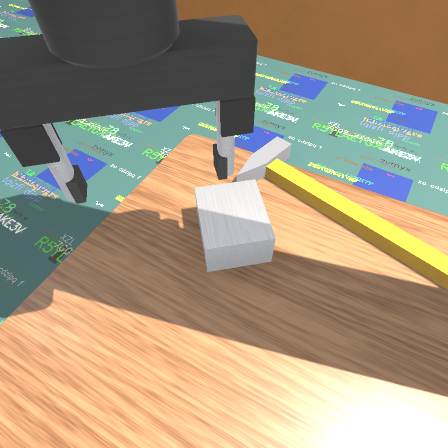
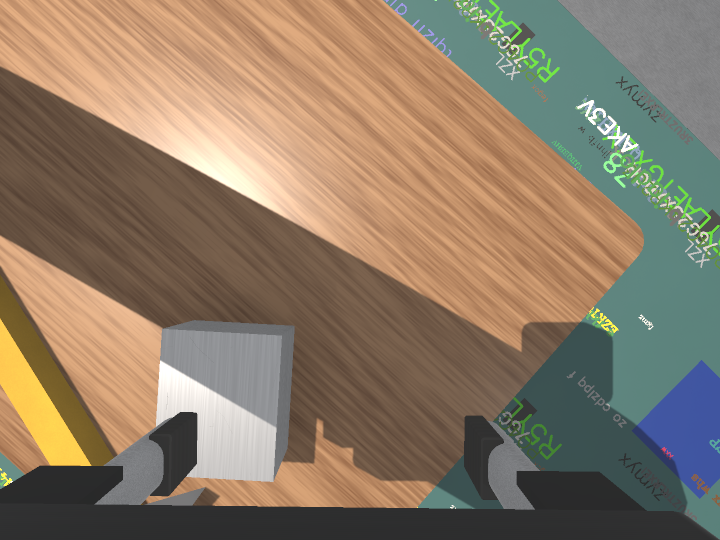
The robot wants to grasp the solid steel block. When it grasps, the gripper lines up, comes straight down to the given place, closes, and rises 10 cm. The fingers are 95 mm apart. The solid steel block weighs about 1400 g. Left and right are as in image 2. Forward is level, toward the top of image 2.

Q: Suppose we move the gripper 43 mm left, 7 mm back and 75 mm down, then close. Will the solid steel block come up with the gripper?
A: No

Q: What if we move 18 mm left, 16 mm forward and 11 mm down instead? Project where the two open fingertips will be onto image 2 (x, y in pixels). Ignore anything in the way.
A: [164, 385] and [410, 387]

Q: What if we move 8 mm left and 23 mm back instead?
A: [176, 503] and [442, 506]

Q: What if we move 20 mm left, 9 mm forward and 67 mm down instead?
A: [214, 367] and [391, 369]

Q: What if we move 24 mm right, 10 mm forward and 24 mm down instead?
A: [280, 391] and [506, 393]

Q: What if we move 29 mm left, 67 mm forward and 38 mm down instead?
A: [171, 256] and [377, 258]

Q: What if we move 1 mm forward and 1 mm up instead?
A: [196, 437] and [465, 440]

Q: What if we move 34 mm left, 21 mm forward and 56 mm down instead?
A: [178, 348] and [366, 350]

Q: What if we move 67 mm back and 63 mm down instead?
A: [249, 515] and [431, 518]
